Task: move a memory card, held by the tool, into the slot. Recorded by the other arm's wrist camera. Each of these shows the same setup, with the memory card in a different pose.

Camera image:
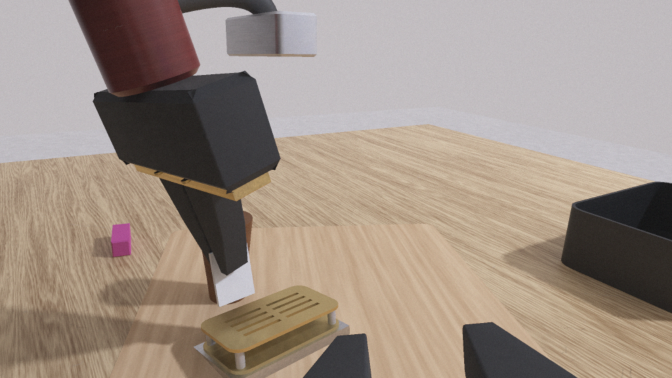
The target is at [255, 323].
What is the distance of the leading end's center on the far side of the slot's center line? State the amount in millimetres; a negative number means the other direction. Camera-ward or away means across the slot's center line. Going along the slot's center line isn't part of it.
13.1
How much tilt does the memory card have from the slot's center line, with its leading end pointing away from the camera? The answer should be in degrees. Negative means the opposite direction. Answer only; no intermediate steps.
-5
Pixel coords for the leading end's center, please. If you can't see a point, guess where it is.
[236, 299]
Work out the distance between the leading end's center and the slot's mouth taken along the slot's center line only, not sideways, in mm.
9.9 mm

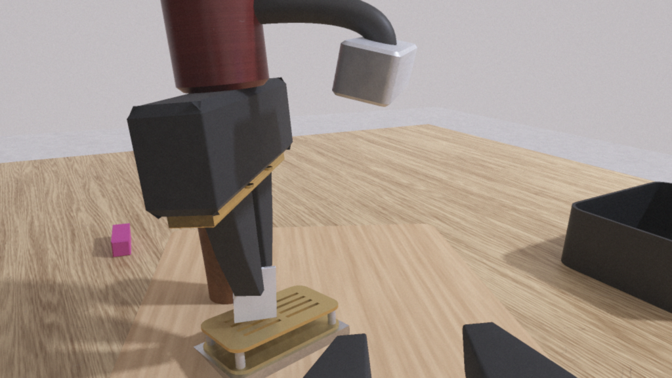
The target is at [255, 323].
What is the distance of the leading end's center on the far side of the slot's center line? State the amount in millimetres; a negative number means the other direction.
0.0
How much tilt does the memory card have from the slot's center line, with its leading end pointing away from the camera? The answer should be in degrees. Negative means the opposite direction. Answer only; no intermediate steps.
5
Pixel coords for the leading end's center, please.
[255, 319]
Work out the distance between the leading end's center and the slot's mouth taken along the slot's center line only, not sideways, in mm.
2.4 mm

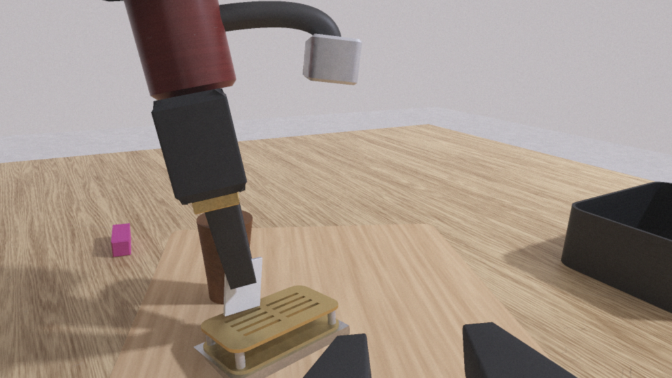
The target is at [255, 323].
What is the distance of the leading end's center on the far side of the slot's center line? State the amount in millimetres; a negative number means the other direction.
16.2
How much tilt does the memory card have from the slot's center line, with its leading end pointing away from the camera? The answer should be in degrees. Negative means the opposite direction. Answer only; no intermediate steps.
3
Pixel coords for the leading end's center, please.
[242, 310]
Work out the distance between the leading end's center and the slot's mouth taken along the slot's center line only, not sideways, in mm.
1.2 mm

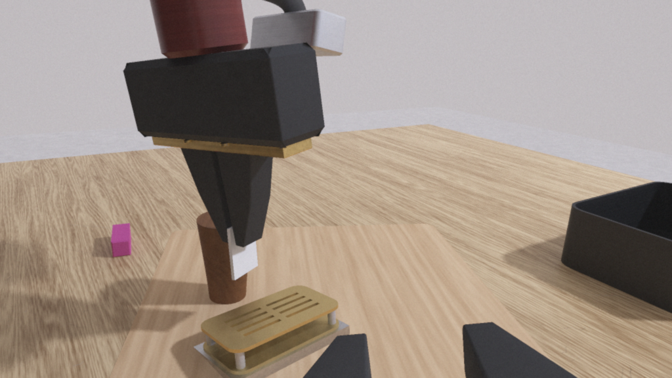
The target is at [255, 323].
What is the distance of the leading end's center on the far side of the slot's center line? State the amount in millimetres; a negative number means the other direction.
26.2
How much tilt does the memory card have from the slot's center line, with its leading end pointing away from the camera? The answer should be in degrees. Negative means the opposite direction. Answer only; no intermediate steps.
0
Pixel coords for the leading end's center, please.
[245, 272]
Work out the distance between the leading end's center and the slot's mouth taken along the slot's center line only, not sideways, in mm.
20.9 mm

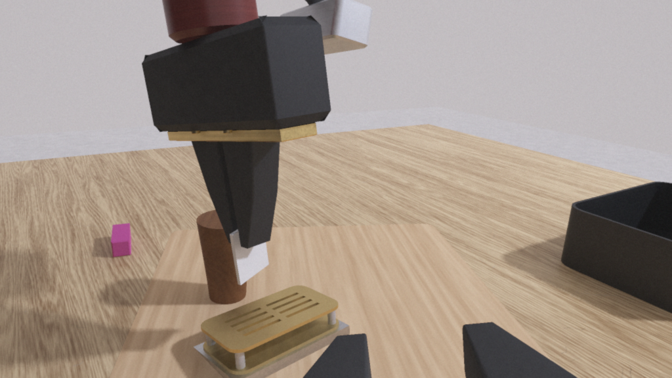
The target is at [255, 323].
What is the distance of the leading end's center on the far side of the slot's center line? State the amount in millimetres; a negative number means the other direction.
6.1
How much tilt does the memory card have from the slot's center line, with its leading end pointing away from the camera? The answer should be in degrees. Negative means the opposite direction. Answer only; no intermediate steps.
10
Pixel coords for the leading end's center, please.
[253, 274]
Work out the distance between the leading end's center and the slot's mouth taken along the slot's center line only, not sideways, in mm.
27.4 mm

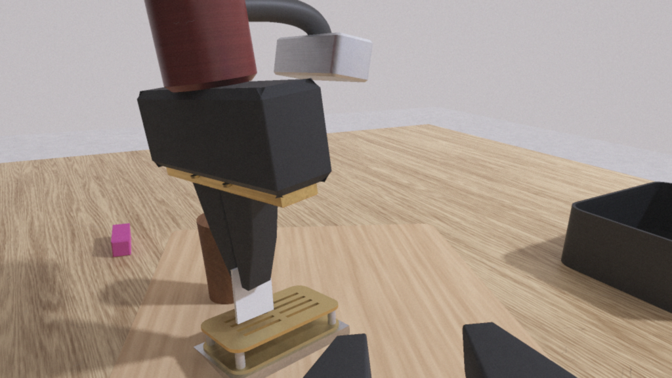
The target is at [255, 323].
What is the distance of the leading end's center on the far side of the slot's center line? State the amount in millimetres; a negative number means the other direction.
0.0
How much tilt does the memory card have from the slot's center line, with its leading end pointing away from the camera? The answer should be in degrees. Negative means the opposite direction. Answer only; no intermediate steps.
0
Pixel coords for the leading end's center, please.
[255, 316]
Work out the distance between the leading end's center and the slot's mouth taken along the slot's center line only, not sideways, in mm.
4.3 mm

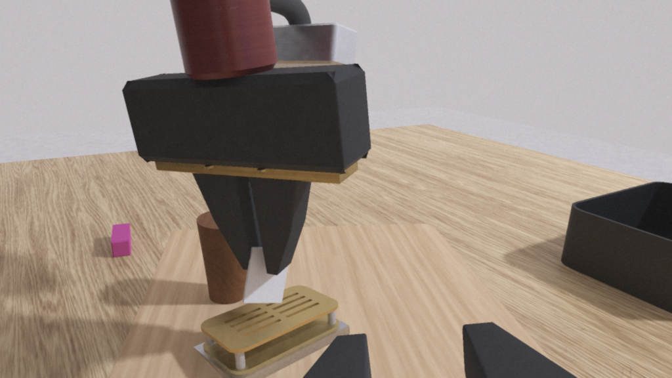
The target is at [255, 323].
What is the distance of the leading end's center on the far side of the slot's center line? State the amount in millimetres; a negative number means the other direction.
2.3
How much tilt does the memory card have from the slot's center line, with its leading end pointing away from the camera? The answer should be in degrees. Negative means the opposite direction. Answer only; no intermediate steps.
-8
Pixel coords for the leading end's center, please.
[262, 302]
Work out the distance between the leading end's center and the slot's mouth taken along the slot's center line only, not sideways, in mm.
11.1 mm

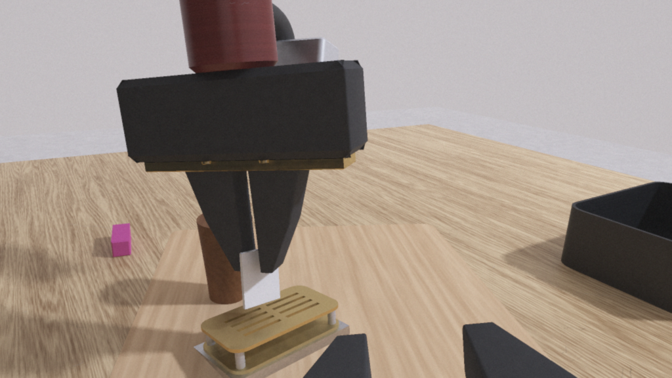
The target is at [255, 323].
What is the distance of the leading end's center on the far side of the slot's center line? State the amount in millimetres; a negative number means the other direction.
1.9
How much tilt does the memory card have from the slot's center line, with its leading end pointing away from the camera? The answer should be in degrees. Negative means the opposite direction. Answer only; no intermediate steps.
-6
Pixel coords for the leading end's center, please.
[262, 303]
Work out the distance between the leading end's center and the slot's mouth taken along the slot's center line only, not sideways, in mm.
10.8 mm
